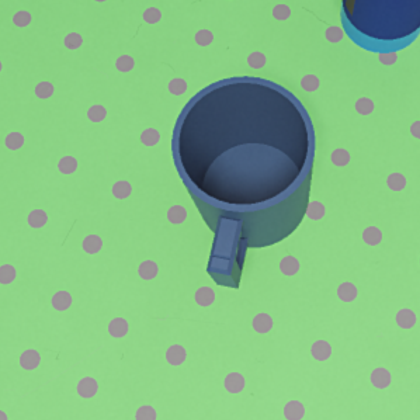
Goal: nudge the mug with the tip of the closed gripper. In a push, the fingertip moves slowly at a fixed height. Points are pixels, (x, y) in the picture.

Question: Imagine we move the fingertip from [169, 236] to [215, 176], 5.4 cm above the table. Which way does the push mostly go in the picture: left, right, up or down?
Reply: up

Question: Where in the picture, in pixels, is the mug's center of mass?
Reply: [247, 185]

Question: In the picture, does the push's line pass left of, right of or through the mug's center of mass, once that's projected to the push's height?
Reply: Left of it

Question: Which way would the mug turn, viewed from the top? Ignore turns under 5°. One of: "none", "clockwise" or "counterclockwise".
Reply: clockwise
